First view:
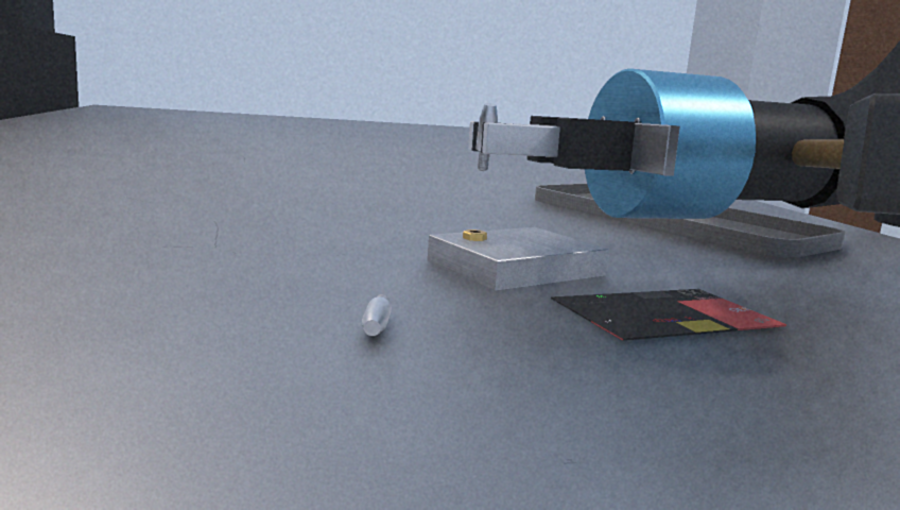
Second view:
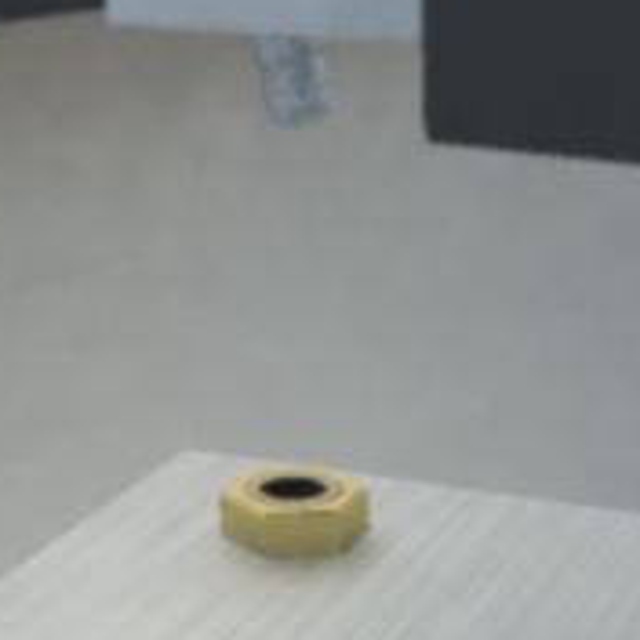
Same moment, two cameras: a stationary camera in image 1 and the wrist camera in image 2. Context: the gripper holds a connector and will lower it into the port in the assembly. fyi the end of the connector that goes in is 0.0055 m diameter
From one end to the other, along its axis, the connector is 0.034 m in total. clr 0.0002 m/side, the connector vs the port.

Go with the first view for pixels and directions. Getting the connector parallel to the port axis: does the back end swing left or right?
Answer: left

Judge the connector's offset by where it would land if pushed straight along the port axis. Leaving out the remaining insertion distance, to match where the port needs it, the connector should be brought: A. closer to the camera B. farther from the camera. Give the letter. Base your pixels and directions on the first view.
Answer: A

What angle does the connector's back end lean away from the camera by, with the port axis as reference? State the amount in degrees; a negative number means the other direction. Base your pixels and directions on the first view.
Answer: -12

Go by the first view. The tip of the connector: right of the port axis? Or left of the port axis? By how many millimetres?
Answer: right, 1.1 mm

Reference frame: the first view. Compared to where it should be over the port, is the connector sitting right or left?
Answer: right
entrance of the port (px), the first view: (475, 231)
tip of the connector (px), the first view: (482, 170)
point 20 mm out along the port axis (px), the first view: (478, 193)
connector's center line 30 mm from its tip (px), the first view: (489, 112)
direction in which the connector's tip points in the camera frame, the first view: [-0.09, 0.90, 0.43]
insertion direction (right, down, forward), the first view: [-0.07, 0.97, 0.24]
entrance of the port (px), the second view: (293, 488)
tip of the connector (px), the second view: (302, 121)
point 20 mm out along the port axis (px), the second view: (281, 259)
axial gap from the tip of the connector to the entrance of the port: 31.8 mm
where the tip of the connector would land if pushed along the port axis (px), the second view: (320, 488)
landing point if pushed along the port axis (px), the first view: (477, 231)

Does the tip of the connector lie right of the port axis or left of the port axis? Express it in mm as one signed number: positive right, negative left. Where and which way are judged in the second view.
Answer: 2.3
